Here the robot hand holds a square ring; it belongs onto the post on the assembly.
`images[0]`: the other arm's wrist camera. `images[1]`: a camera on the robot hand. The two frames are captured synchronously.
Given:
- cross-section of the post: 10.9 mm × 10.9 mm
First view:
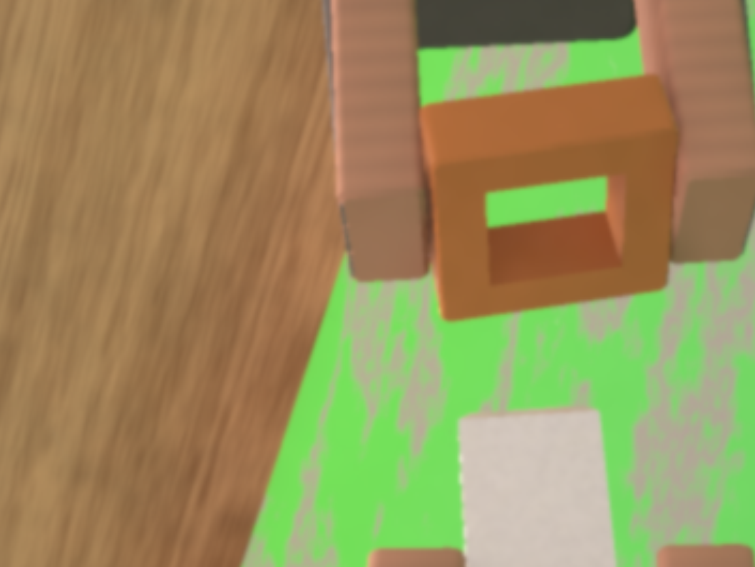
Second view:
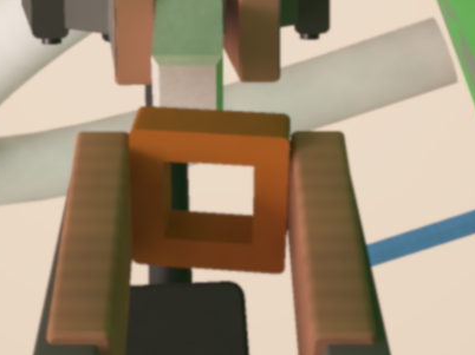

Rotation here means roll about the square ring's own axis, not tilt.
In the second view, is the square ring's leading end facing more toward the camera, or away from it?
away
